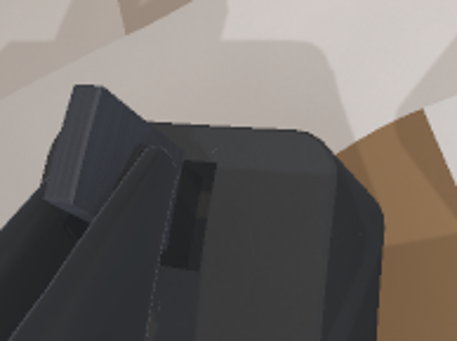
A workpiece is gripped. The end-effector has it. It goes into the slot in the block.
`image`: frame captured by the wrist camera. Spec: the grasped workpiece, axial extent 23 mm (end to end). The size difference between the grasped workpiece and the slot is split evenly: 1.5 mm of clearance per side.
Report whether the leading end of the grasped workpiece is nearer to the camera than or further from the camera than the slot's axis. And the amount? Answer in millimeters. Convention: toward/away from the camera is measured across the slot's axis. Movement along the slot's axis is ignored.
nearer, 1 mm

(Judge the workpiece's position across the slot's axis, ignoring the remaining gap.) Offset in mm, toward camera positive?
1 mm

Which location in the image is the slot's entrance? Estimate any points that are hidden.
x=187, y=213

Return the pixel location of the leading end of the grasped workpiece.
x=163, y=199

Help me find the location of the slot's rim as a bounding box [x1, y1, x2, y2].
[158, 159, 217, 271]

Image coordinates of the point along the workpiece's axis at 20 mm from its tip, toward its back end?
x=84, y=150

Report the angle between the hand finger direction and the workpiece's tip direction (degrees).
69 deg

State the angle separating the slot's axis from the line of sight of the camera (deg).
34 deg

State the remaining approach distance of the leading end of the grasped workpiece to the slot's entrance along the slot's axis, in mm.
9 mm

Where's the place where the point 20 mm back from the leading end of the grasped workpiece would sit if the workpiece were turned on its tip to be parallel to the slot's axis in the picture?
x=84, y=149

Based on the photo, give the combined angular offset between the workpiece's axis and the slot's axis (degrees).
0 deg
